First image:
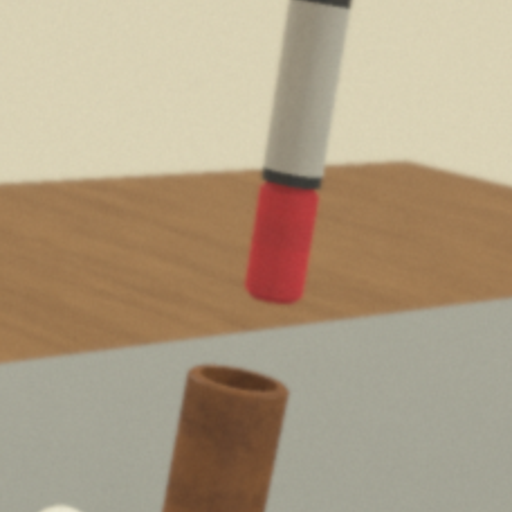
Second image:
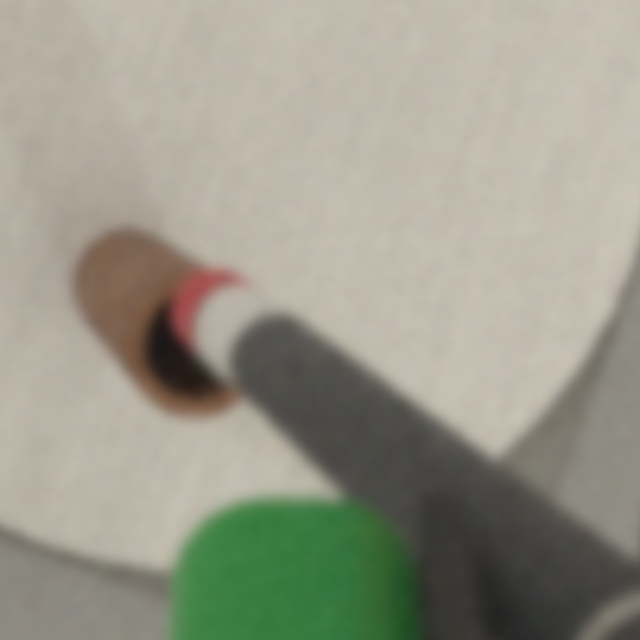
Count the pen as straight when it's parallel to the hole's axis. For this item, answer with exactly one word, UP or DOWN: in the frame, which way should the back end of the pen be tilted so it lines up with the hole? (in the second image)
UP
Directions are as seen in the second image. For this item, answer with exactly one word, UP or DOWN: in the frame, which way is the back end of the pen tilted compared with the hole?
DOWN
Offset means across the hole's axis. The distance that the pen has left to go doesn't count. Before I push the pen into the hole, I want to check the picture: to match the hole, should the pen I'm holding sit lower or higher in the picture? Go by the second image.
lower
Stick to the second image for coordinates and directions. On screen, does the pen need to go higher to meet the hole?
No
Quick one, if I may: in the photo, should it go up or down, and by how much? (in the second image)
Down, 4.5 mm
